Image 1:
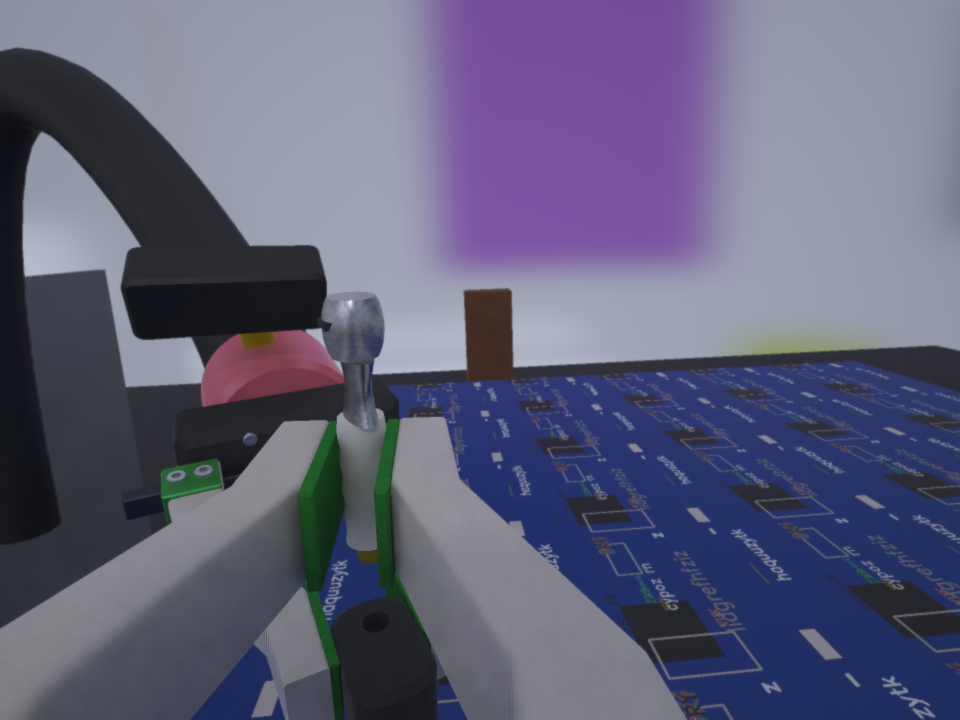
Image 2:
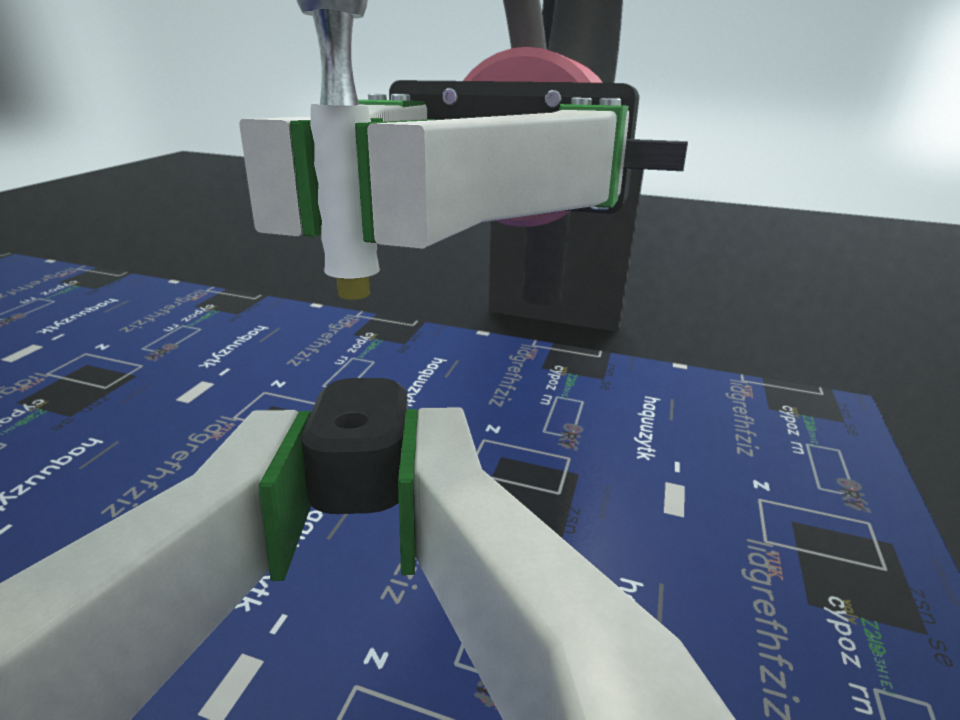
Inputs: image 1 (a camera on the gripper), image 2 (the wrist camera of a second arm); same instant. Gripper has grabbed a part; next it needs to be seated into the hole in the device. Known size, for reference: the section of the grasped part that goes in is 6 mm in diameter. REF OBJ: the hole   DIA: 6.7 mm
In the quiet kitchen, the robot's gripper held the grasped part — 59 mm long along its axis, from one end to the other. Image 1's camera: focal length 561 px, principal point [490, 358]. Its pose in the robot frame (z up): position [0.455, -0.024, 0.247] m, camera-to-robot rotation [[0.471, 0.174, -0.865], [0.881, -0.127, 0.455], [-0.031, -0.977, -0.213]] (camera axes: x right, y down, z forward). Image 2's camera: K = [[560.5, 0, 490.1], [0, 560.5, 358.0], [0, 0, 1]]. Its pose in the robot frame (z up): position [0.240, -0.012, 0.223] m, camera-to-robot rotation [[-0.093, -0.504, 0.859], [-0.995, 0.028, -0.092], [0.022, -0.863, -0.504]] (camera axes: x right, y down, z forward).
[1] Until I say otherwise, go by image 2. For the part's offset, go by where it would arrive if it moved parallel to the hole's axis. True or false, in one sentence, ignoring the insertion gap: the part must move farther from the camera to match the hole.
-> False, it must not move farther from the camera.

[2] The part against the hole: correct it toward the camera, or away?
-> toward the camera

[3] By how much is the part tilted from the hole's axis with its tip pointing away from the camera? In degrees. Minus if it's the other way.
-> 3

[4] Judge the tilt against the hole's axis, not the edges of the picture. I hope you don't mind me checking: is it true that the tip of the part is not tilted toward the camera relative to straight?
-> Yes

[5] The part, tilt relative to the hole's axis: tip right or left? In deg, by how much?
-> 1 degree right

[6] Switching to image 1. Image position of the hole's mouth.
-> [375, 621]

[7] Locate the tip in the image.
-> [371, 555]

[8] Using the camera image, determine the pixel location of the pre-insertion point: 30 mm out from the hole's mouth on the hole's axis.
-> [368, 518]

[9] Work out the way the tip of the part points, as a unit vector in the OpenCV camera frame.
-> [0.01, 0.96, 0.30]

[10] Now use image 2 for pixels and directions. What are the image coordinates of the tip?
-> [354, 294]

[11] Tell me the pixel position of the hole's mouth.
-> [351, 419]

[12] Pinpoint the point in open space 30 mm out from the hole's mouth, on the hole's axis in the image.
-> [341, 273]

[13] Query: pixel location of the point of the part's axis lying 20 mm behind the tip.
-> [346, 188]

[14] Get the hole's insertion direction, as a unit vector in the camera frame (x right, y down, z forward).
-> [-0.03, 0.92, 0.38]

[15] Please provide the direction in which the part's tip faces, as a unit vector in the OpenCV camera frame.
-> [-0.03, 0.90, 0.43]

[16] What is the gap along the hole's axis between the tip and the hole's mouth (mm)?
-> 24.4

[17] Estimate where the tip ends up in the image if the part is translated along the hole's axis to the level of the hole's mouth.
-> [361, 406]

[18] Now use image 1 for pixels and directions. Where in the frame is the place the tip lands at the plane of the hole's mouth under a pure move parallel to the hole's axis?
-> [377, 640]
